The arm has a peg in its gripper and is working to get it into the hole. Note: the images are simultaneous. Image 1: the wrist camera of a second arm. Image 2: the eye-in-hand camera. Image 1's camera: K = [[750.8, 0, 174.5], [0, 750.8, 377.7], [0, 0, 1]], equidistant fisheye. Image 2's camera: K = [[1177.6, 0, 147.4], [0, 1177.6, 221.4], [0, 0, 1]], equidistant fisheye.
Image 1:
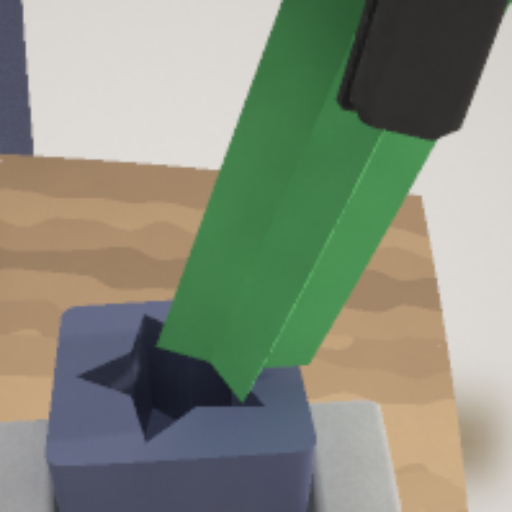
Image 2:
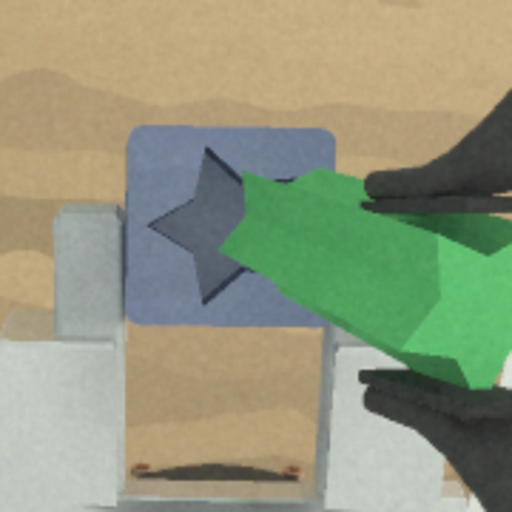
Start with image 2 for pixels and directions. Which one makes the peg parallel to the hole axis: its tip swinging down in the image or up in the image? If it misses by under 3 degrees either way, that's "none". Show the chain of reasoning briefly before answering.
Tip at [280, 225]
50 mm back along its center line: [413, 280]
If it were straight, that would be at [310, 224]
The difference has a component of 56.8 px down in the image
At about 7.5 px/mm, that's 56.8 / 7.5 = 7.6 mm
Its tail end leans asin(7.6 / 50) = 9° that way, so its tip points up in the image
Answer: down
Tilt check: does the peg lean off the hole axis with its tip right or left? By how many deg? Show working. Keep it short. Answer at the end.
Tip at [280, 225]
50 mm back along its center line: [413, 280]
If it were straight, that would be at [310, 224]
The difference has a component of 105.4 px right
At about 7.38 px/mm, that's 105.4 / 7.38 = 14.3 mm
Its tail end leans asin(14.3 / 50) = 17° that way, so its tip points left
Answer: left, 17 degrees
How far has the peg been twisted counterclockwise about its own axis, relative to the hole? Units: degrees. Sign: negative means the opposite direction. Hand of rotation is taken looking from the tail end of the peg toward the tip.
21
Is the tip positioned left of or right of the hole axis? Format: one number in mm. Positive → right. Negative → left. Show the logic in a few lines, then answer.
Tip at [280, 225], hole at [231, 226]
Gap along the axis ≈ 5.6 mm
Pushed straight in, it lands at [278, 225]
Its miss has a component of 47.3 px right
Scale that way ≈ 5.58 px/mm
Offset = 47.3 / 5.58 = 8.5 mm
Answer: 8.5
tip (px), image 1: [232, 336]
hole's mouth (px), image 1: [176, 370]
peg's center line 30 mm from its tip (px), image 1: [306, 173]
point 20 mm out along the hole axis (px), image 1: [169, 259]
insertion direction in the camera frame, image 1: [0.05, 0.74, 0.67]
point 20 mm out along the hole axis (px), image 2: [235, 226]
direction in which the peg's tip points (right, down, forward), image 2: [-0.25, -0.15, 0.96]
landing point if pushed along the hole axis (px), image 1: [232, 365]
